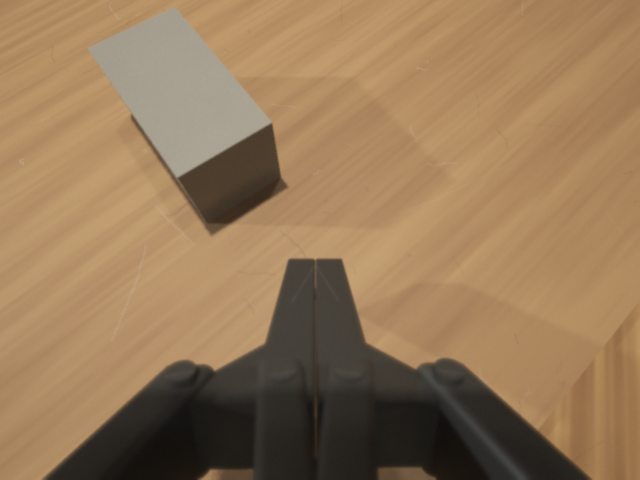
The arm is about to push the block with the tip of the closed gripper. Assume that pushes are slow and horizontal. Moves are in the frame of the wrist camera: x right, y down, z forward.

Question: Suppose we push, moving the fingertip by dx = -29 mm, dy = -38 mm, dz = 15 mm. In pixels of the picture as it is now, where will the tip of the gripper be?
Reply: [221, 152]

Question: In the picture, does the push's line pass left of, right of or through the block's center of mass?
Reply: Through it

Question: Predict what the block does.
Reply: It slides along with almost no turn.

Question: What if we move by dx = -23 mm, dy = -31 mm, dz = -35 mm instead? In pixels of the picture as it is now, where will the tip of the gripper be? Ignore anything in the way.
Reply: [184, 128]
